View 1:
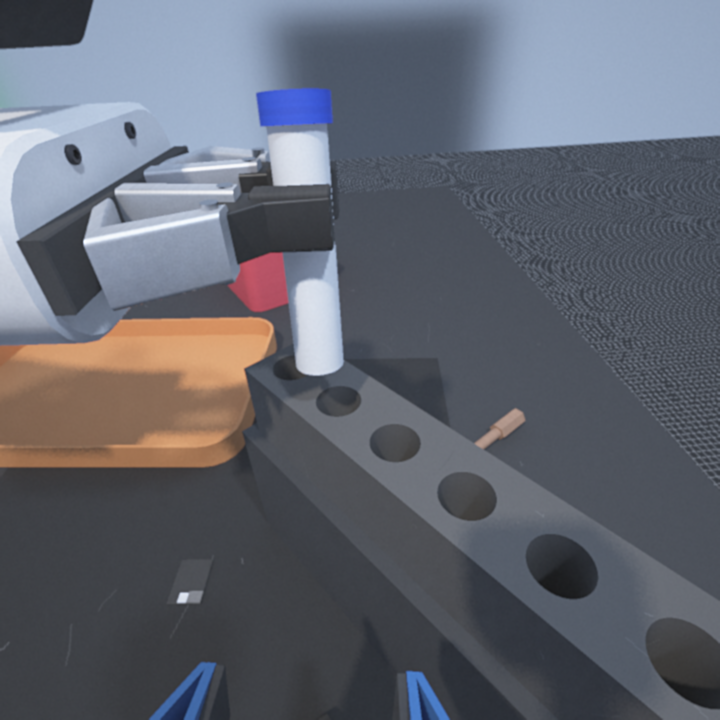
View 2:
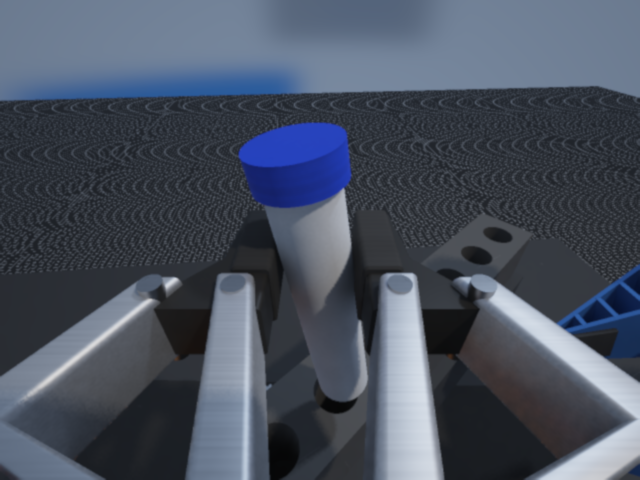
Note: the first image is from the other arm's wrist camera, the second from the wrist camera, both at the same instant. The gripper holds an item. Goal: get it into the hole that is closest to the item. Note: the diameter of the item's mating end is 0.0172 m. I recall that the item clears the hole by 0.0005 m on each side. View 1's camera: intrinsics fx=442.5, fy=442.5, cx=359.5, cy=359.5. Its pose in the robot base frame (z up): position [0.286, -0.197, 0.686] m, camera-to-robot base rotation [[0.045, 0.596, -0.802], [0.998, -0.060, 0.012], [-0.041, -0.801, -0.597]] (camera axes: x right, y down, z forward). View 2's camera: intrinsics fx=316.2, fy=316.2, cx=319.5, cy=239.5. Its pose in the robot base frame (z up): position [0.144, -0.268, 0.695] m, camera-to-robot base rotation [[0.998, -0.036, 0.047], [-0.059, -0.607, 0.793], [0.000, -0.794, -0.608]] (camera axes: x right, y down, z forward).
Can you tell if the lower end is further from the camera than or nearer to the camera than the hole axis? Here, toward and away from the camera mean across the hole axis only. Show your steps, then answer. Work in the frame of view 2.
View 2: lower end at [343, 378], hole at [335, 390]
View 1: lower end at [320, 365], hole at [338, 400]
Let g be the gap along the axis, d the offset away from view 2's camera, and s the offset to the right in view 2
s ≈ 2.4 mm
In view 2 it looks 4.2 mm out along the axis: 0.46 g + 0.89 d - 0.02 s = 4.2
In view 1 it looks 13.5 mm out along the axis: 0.75 g - 0.15 d - 0.65 s = 13.5
Solving: g = 19.1 mm, d = -5.1 mm
=> Nearer
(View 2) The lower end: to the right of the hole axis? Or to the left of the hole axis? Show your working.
Lower end at [343, 378], hole at [335, 390]
Gap along the axis ≈ 19.2 mm
Pushed straight in, it lands at [341, 403]
Its miss has a component of 6.1 px to the right
Scale that way ≈ 2.52 px/mm
Offset = 6.1 / 2.52 = 2.4 mm
=> Right
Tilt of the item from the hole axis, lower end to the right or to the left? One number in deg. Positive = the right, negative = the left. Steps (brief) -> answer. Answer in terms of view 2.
Lower end at [343, 378]
50 mm back along its center line: [321, 278]
If it were straight, that would be at [351, 276]
The difference has a component of 29.7 px to the left
At about 3.86 px/mm, that's 29.7 / 3.86 = 7.7 mm
Its rear end leans asin(7.7 / 50) = 9° that way, so its lower end points to the right
=> 9
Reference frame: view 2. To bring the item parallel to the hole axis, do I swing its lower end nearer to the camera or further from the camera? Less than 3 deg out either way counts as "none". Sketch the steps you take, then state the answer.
Lower end at [343, 378]
50 mm back along its center line: [321, 278]
If it were straight, that would be at [351, 276]
The difference has a component of 3.3 px nearer to the camera
At about 2.7 px/mm, that's 3.3 / 2.7 = 1.2 mm
Its rear end leans asin(1.2 / 50) = 1° that way, so its lower end points further from the camera
=> none
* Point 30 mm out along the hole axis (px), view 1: [332, 338]
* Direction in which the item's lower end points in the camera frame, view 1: [0.04, 0.88, 0.47]
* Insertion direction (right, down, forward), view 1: [0.04, 0.80, 0.60]
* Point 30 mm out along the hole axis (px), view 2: [338, 347]
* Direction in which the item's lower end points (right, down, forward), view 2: [0.16, 0.78, 0.61]
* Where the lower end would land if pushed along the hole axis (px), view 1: [324, 404]
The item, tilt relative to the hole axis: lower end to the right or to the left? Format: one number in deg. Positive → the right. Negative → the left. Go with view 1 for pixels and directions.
-1
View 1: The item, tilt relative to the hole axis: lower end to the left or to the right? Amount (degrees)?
1 deg left
